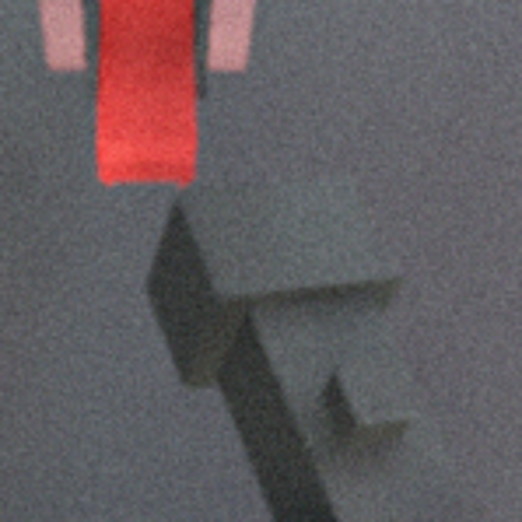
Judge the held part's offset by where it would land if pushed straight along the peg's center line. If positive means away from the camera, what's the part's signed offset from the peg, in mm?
-6.5 mm

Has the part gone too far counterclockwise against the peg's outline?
No

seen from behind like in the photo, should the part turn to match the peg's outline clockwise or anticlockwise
anticlockwise

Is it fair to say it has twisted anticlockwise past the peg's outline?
No

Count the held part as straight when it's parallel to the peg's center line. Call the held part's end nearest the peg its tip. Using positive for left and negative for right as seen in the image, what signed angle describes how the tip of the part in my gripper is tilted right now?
18.0°

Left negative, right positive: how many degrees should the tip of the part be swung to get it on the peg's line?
18.0°

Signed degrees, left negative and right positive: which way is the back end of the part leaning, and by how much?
+18.0°

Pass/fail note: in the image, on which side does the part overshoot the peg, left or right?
Right

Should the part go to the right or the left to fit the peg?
It should go to the left.
